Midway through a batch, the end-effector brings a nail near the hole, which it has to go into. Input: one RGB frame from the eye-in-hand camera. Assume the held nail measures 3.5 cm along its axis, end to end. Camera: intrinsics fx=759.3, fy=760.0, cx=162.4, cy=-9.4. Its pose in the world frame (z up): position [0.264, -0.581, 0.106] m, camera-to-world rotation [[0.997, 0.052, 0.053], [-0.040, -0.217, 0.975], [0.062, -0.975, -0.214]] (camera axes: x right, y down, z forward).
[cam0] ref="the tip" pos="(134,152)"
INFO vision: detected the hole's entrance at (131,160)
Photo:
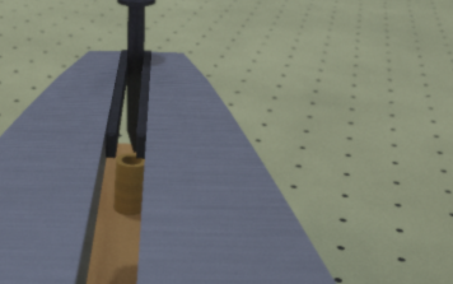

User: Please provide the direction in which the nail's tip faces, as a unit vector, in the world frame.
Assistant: [0.04, 0.02, -1.00]
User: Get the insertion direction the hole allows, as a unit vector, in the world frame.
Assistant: [0.00, 0.00, -1.00]
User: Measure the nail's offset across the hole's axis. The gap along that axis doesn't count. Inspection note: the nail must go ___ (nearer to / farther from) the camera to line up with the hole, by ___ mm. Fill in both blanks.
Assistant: Farther from, 20.5 mm
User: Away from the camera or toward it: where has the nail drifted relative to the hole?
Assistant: Toward it
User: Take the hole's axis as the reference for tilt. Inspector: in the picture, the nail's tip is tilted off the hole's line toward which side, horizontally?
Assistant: Right
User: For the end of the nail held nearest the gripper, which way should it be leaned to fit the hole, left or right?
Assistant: right
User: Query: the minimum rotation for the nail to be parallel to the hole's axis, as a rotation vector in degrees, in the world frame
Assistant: [-1, 2, 0]
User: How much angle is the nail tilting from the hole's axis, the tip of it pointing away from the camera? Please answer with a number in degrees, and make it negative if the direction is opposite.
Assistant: +1
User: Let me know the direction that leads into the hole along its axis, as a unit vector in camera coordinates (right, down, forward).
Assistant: [-0.06, 0.97, 0.21]
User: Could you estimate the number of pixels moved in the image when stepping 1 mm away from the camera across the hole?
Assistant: 1.7
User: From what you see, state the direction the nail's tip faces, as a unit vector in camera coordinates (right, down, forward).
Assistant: [-0.02, 0.97, 0.24]
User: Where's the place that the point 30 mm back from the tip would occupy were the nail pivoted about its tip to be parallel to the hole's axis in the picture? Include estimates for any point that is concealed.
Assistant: (142,20)
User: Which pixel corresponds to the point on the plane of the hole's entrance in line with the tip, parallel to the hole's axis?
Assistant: (131,199)
